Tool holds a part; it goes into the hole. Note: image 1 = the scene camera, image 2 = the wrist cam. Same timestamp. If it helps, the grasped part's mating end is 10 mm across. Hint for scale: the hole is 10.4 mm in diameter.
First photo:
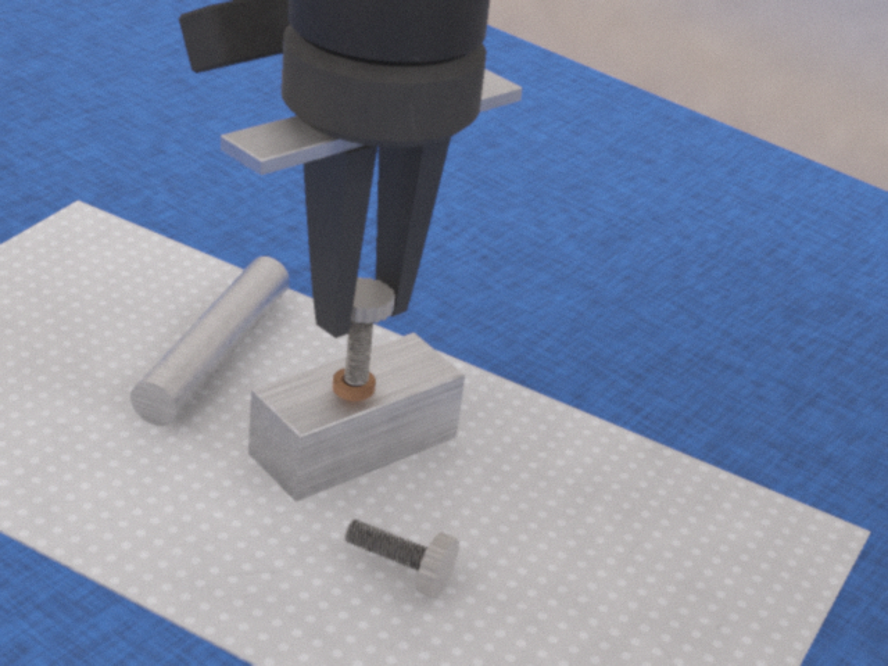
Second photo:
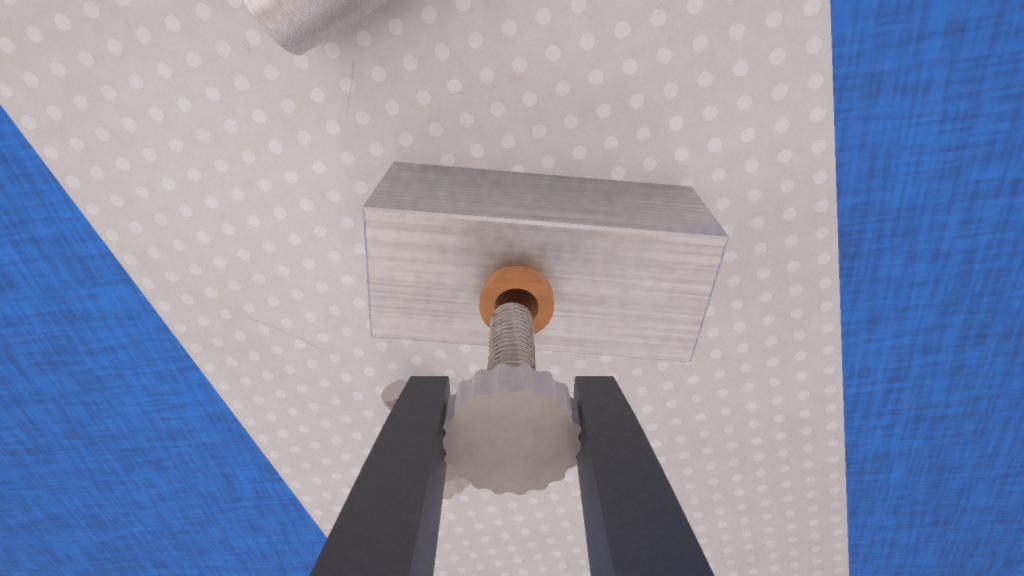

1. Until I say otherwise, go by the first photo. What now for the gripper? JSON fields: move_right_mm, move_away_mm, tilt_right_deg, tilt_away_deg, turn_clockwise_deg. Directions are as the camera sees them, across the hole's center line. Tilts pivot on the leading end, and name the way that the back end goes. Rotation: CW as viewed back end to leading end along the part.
{"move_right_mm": -0.7, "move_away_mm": 2.3, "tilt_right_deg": 0, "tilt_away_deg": -3, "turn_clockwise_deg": 0}
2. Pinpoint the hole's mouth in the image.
[354, 379]
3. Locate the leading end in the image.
[356, 379]
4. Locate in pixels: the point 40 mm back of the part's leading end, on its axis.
[363, 293]
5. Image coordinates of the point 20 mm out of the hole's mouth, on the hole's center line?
[358, 338]
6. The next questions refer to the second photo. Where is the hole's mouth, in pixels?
[516, 307]
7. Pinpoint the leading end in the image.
[511, 320]
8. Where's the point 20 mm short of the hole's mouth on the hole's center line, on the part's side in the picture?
[514, 360]
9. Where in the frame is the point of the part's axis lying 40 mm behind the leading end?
[511, 443]
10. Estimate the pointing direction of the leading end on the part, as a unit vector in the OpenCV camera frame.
[0.00, -0.47, 0.88]
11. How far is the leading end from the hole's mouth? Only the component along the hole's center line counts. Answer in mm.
2.0 mm
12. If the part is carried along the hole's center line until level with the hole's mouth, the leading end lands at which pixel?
[512, 315]
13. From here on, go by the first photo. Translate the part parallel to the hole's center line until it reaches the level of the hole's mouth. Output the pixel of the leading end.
[355, 383]
